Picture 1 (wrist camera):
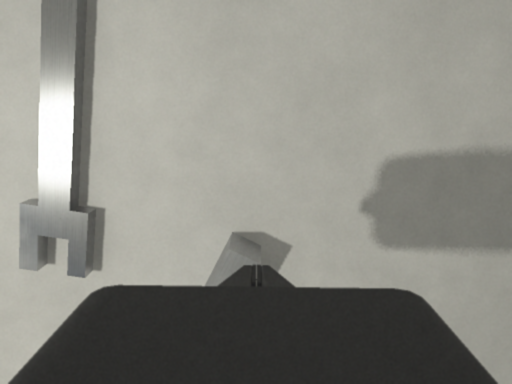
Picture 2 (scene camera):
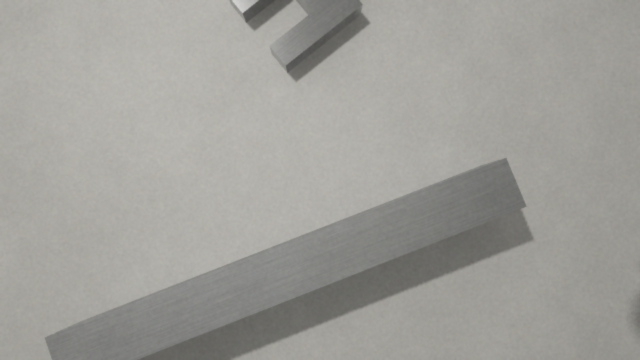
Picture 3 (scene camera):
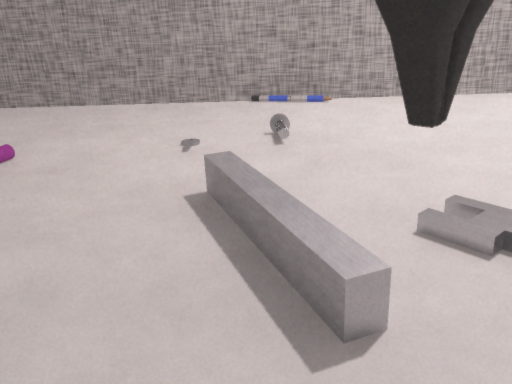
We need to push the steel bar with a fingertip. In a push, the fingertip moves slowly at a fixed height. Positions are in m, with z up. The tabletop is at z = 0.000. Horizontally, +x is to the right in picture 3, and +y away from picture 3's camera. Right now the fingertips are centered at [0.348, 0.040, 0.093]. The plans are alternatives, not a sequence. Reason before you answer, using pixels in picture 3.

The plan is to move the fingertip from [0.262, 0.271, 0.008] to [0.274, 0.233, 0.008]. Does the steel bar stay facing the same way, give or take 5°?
Center of mass: [268, 216]
Path: [221, 168] to [233, 183]
The line of the push goes through the center of mass.
That leaves almost no lever to turn it.
Answer: Yes.

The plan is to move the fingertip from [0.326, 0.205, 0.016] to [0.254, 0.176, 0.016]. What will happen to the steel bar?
Center of mass: [268, 216]
Path: [303, 183] to [197, 203]
Looking along the push, its line passes 0.040 m right of the center of mass.
Pushing on the right turns it counterclockwise.
Answer: It slides, and turns counterclockwise by about 30° (seen from above).

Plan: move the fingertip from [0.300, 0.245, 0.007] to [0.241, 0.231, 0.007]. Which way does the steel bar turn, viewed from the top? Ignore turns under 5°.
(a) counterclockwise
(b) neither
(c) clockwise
Center of mass: [268, 216]
Path: [266, 178] to [190, 187]
Looking along the push, its line passes 0.092 m right of the center of mass.
Pushing on the right turns it counterclockwise.
Answer: a

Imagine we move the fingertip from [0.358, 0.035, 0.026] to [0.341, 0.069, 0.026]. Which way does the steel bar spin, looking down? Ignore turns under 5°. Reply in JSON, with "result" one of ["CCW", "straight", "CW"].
Center of mass: [268, 216]
Path: [445, 317] to [371, 268]
The line of the push goes through the center of mass.
That leaves almost no lever to turn it.
Answer: {"result": "straight"}
